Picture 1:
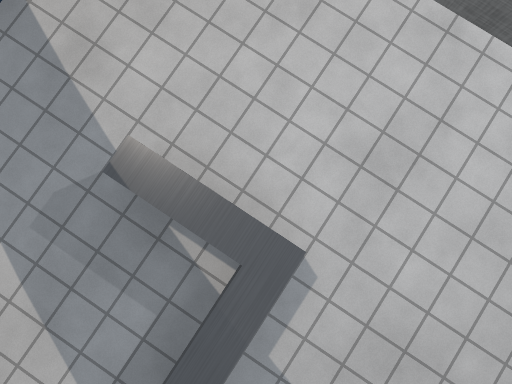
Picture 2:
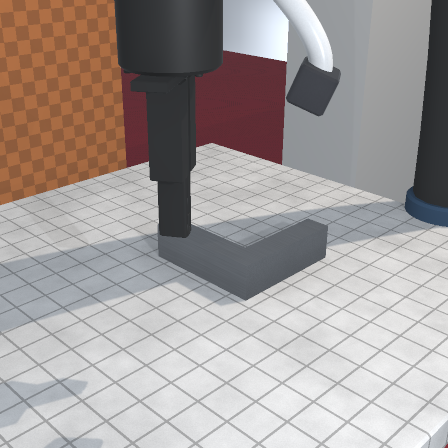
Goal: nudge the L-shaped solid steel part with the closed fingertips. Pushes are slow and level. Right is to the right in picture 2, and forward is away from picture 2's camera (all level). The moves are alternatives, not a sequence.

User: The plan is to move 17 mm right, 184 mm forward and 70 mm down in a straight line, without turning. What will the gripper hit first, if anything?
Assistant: Nothing

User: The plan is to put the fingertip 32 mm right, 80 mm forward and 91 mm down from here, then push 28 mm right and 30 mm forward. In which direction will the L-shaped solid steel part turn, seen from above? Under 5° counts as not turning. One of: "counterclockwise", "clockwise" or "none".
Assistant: counterclockwise

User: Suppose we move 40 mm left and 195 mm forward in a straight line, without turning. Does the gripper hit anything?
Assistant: No

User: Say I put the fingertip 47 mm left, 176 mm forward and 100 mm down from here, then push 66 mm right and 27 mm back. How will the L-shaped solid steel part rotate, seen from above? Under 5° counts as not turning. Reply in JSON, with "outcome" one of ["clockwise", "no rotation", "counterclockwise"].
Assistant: {"outcome": "no rotation"}

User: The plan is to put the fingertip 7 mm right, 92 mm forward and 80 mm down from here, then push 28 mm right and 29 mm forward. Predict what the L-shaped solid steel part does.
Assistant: It slides along with almost no turn.

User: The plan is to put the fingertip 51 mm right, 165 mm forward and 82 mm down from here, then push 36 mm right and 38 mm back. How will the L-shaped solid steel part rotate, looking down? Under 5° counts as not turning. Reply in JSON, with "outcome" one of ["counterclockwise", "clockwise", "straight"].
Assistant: {"outcome": "clockwise"}

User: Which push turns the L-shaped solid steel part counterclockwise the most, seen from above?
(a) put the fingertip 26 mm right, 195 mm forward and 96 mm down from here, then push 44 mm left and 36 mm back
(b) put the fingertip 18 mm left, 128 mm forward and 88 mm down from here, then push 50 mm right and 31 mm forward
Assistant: (a)

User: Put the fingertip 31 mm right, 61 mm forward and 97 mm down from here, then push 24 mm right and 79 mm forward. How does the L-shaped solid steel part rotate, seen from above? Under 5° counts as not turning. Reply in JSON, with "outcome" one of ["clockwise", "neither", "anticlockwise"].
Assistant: {"outcome": "anticlockwise"}

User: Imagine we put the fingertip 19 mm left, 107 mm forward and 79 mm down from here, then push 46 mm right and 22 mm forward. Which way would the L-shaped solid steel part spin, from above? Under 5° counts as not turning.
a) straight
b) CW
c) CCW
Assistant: a

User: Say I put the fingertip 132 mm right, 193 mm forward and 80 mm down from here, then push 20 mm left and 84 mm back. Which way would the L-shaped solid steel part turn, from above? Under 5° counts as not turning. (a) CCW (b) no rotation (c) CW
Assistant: c

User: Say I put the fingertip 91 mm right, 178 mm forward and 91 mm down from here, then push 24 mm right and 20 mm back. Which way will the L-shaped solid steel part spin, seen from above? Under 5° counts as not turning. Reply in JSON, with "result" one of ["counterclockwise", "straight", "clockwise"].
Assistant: {"result": "clockwise"}

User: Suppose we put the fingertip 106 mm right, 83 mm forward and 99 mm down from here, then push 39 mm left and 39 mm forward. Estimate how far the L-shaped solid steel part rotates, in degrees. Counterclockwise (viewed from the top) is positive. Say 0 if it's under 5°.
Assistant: 0
